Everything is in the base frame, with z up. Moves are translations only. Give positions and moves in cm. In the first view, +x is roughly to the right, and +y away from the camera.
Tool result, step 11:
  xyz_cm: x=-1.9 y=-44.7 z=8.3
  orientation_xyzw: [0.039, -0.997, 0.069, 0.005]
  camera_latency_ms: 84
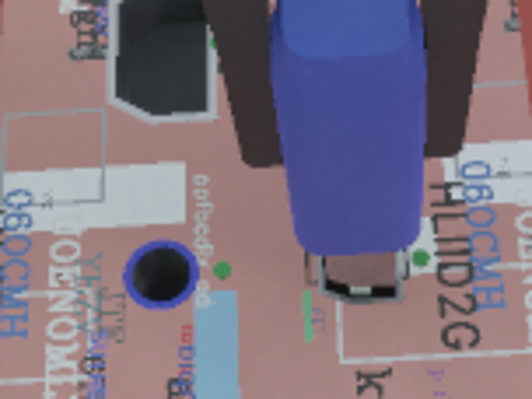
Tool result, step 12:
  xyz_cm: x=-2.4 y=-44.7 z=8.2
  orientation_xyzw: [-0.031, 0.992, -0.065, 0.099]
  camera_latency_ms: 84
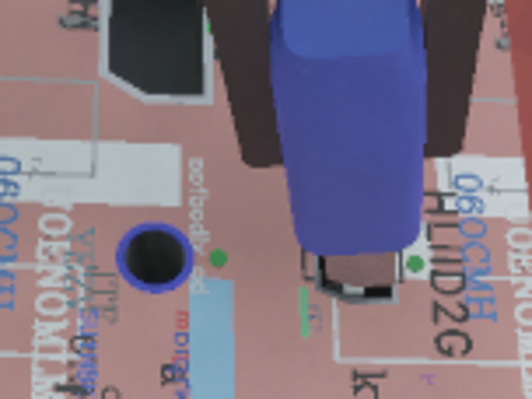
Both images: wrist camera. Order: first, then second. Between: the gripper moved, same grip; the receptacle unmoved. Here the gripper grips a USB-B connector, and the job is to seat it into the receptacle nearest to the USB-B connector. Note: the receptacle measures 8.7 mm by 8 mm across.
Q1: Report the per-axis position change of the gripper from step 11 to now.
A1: x=-0.5 y=0.0 z=-0.1
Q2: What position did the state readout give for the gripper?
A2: x=-2.4 y=-44.7 z=8.2
